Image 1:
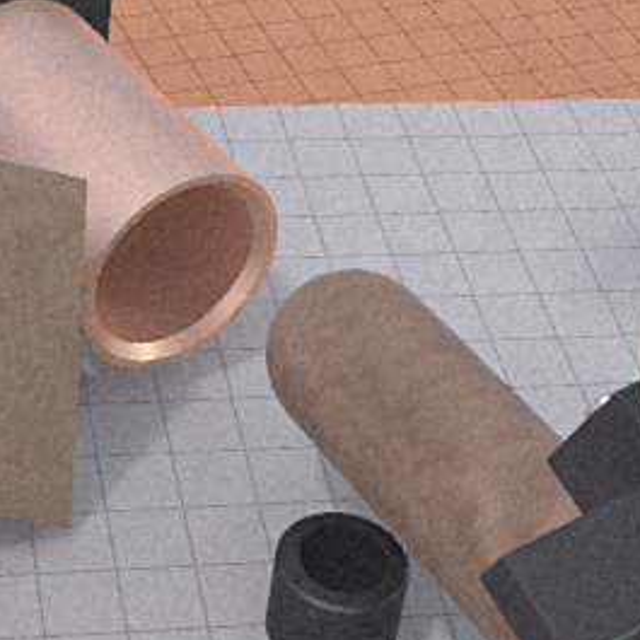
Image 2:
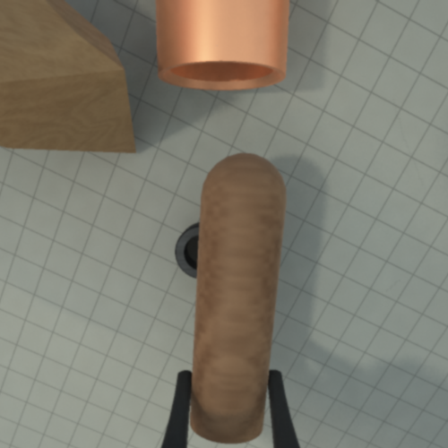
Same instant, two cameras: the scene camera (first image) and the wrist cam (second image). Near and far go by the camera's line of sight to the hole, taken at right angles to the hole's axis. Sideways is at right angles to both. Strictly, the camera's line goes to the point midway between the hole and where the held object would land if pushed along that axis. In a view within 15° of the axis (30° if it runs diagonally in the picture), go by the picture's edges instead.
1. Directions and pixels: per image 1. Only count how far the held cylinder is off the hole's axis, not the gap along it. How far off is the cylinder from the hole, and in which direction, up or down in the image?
10 mm up
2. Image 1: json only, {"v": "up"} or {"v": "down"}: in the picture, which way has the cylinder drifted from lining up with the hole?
{"v": "up"}
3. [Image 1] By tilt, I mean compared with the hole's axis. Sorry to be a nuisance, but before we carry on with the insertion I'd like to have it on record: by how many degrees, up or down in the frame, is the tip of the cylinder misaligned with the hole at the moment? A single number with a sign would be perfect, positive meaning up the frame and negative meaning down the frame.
+1.9°
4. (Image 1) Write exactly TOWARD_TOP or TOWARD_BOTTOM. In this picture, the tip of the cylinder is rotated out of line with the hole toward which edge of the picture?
TOWARD_TOP
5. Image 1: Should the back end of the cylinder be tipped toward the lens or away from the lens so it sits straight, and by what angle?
Away from the lens, 2.6°
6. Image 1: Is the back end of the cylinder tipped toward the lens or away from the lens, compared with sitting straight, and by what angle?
Toward the lens, 2.6°
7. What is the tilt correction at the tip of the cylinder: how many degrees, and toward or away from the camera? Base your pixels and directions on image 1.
2.6° toward the camera
